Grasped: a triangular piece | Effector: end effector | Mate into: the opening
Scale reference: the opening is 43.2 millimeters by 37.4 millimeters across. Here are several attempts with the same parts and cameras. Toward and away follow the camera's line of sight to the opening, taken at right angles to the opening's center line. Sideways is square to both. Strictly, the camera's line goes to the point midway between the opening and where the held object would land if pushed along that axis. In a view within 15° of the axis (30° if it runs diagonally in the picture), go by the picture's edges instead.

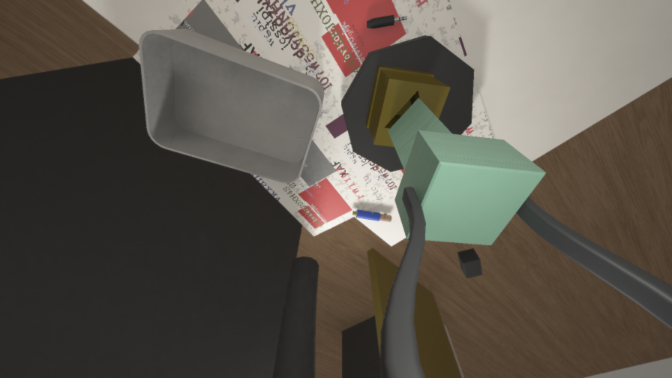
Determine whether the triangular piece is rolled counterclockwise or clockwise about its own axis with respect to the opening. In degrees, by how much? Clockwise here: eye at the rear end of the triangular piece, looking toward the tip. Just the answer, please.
Counterclockwise, 1 degree

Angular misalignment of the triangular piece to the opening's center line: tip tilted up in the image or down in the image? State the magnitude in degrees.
Up, 2 degrees

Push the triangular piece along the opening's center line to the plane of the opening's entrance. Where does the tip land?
(410, 120)

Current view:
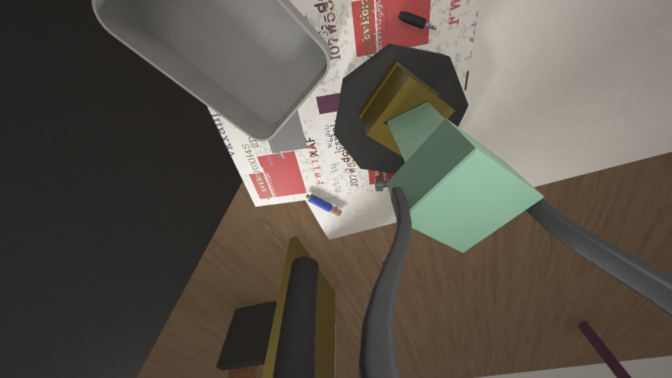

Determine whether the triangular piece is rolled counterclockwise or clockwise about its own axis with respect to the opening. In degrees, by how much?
0 degrees

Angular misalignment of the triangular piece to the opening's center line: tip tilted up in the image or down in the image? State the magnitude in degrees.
0 degrees

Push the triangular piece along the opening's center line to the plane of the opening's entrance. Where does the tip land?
(410, 122)

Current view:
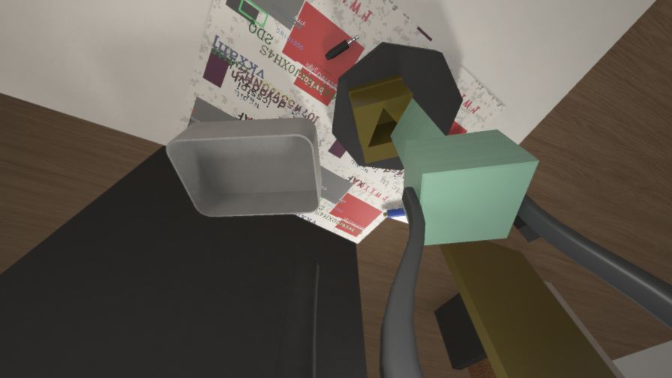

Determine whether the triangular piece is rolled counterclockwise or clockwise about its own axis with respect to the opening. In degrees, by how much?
Clockwise, 7 degrees

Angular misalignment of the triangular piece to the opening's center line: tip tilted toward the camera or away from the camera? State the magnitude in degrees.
0 degrees

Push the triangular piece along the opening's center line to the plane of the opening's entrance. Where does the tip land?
(409, 118)

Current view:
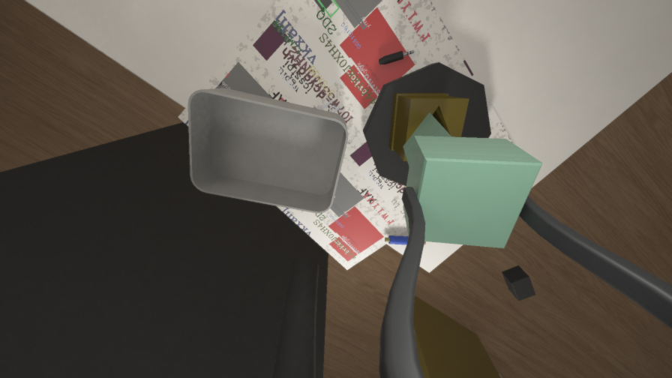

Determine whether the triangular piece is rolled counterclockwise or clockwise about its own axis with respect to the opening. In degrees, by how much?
0 degrees

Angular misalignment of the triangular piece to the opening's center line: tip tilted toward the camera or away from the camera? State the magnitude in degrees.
Away, 5 degrees

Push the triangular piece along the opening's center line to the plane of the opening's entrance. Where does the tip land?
(421, 133)

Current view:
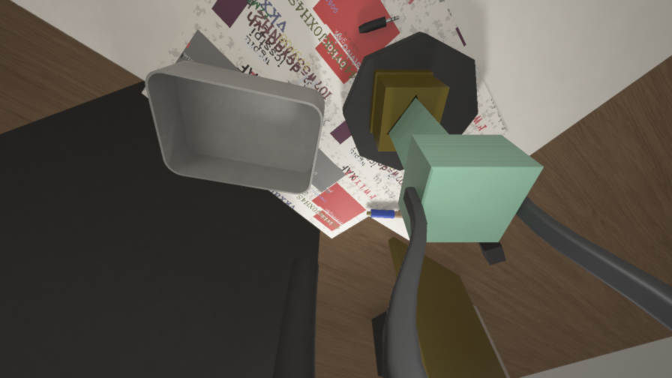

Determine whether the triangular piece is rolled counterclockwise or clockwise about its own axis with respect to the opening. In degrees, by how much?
0 degrees

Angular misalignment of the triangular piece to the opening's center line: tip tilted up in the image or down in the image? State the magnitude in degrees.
0 degrees

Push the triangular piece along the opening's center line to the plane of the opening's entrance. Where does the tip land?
(411, 122)

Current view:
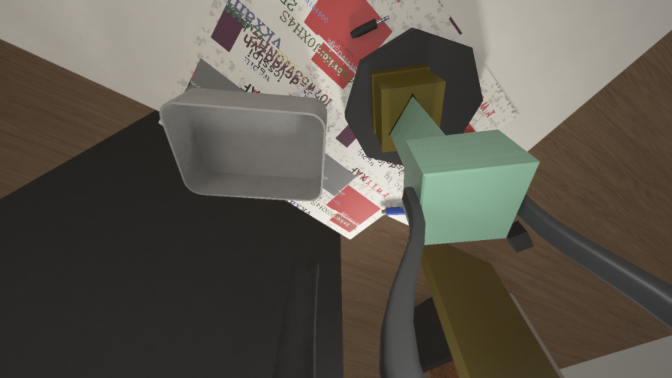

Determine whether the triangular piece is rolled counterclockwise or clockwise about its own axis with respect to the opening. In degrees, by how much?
0 degrees

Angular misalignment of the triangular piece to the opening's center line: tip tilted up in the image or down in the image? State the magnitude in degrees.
0 degrees

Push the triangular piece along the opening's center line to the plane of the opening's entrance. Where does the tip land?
(410, 120)

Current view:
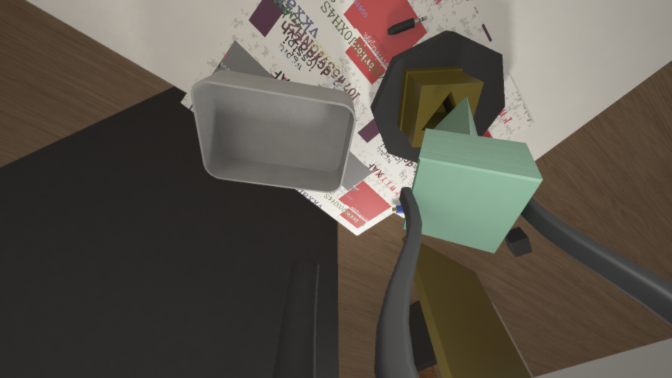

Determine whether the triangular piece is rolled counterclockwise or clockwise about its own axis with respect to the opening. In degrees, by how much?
Clockwise, 3 degrees

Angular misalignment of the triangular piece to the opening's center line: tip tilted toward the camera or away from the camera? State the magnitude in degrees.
Away, 16 degrees

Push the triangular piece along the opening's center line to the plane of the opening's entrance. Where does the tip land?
(450, 114)

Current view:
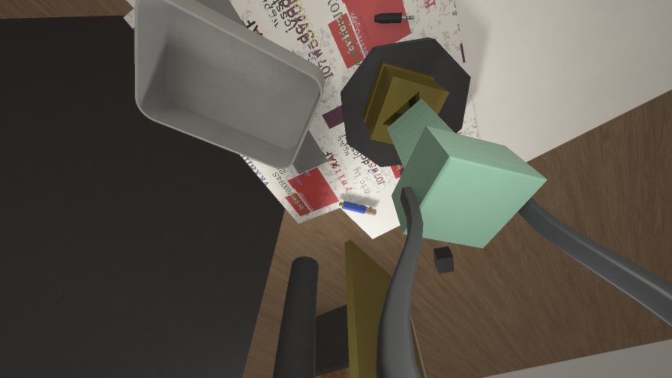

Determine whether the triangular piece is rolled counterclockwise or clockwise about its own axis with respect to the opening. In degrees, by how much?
0 degrees

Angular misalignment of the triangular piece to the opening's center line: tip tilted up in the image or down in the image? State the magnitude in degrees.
0 degrees

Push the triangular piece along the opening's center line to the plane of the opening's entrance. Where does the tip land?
(407, 117)
